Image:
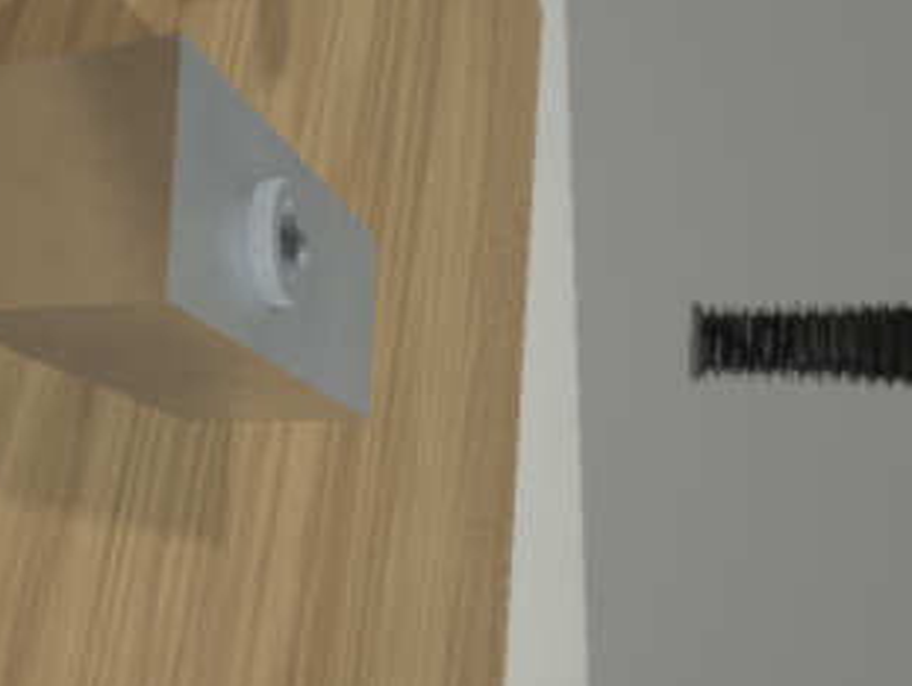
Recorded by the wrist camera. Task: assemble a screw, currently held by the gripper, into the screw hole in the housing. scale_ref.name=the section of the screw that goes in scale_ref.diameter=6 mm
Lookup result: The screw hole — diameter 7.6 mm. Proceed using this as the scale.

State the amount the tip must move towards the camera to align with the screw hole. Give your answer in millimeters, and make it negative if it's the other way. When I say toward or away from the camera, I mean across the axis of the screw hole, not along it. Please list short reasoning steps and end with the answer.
Tip at [691, 342], screw hole at [293, 241]
Gap along the axis ≈ 36.9 mm
Pushed straight in, it lands at [204, 356]
Its miss has a component of 94.1 px closer to the camera
Scale that way ≈ 3.58 px/mm
Offset = 94.1 / 3.58 = 26.3 mm
Answer: -26.3
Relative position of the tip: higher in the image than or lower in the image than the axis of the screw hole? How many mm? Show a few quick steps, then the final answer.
Tip at [691, 342], screw hole at [293, 241]
Gap along the axis ≈ 36.9 mm
Pushed straight in, it lands at [204, 356]
Its miss has a component of 109.0 px down in the image
Scale that way ≈ 10.31 px/mm
Offset = 109.0 / 10.31 = 10.6 mm
Answer: Lower, 10.6 mm
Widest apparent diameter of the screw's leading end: 81 px
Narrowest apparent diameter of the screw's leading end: 4 px
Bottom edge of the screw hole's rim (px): [295, 277]
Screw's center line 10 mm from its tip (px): [866, 343]
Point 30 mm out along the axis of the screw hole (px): [613, 215]
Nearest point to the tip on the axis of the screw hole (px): [700, 208]
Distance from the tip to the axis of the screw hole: 28.3 mm
